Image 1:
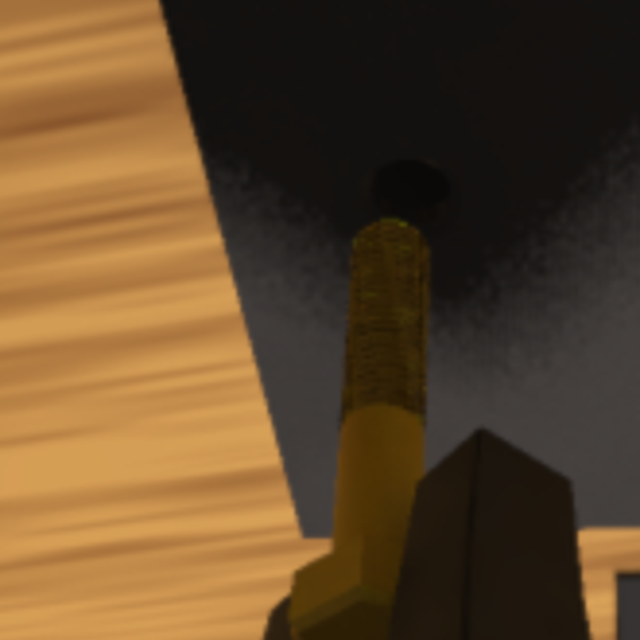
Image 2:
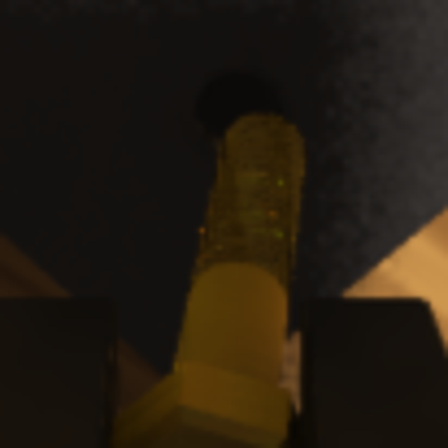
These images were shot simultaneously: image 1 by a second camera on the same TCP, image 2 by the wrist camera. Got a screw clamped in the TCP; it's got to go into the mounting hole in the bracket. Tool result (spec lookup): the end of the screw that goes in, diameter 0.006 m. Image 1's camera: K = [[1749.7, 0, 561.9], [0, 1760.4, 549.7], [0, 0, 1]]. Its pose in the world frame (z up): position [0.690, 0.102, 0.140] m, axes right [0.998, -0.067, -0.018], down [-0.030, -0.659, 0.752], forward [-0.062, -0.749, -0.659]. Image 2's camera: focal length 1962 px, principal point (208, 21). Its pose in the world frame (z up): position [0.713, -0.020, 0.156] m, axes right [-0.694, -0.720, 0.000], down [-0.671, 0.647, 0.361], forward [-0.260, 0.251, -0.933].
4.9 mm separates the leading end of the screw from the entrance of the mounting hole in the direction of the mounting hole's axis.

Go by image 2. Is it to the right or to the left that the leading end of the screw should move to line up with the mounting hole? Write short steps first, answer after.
Tip at (263, 150), mounting hole at (238, 118)
Gap along the axis ≈ 4.9 mm
Pushed straight in, it lands at (261, 121)
Its miss has a component of 22.7 px to the right
Scale that way ≈ 14.1 px/mm
Offset = 22.7 / 14.1 = 1.6 mm
=> left
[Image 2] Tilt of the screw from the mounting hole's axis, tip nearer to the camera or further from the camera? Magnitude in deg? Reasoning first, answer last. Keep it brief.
If it were straight, the screw would be seen about 25° from end-on
It's seen about 25° from end-on
Its tail end leans 25 - 25 = 0°
=> 0 deg
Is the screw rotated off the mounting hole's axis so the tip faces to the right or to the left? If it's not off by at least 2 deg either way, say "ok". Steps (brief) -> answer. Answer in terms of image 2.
Tip at (263, 150)
30 mm back along its center line: (225, 380)
If it were straight, that would be at (278, 382)
The difference has a component of 52.2 px to the left
At about 18.38 px/mm, that's 52.2 / 18.38 = 2.8 mm
Its tail end leans asin(2.8 / 30) = 5° that way, so its tip points to the right
=> right
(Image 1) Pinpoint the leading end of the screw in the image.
(390, 250)
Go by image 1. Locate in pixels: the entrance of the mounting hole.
(410, 199)
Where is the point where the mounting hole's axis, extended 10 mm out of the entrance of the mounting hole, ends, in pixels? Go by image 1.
(400, 283)
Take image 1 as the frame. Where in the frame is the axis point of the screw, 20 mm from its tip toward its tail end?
(383, 420)
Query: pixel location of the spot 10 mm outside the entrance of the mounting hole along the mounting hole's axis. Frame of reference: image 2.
(241, 179)
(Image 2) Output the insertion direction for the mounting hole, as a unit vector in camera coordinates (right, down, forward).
[0.00, -0.36, 0.93]
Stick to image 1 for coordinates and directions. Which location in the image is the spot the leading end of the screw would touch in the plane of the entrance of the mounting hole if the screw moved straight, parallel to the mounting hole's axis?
(395, 210)
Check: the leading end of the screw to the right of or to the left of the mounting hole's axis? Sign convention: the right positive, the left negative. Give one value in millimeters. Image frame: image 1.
-1.0
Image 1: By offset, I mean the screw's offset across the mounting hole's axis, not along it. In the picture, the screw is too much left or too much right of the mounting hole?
Too much left
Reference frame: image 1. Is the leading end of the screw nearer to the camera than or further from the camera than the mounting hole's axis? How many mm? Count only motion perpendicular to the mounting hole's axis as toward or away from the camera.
further, 1.3 mm
